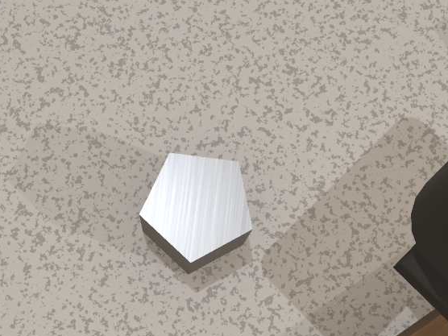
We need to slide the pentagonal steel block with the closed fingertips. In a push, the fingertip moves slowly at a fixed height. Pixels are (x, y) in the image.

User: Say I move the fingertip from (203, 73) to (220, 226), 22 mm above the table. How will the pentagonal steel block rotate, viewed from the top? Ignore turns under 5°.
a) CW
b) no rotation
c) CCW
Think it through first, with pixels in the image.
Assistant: In the image, it goes mostly down.
The center of mass is at (196, 213).
The push's line passes right of the center of mass.
Pushing down, right of the center of mass, turns it clockwise.
Answer: a
